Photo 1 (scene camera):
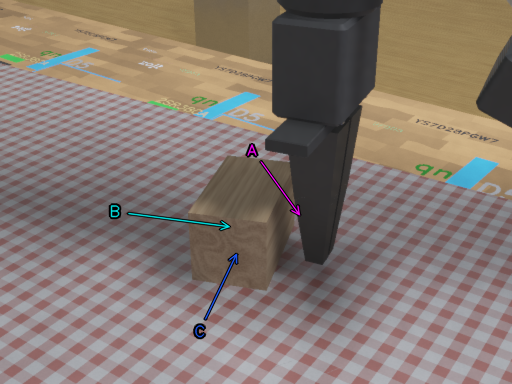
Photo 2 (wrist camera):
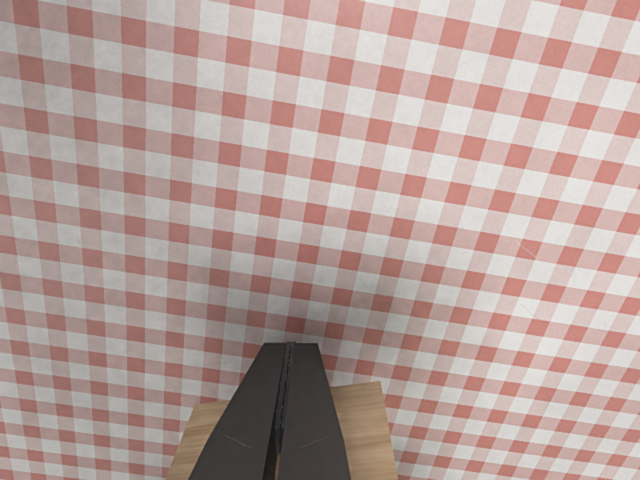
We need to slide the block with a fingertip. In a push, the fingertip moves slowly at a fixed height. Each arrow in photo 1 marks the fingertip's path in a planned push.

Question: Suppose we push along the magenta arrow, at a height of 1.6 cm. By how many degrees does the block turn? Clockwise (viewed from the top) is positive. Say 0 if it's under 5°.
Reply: 33

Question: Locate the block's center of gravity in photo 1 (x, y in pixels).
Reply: (245, 218)
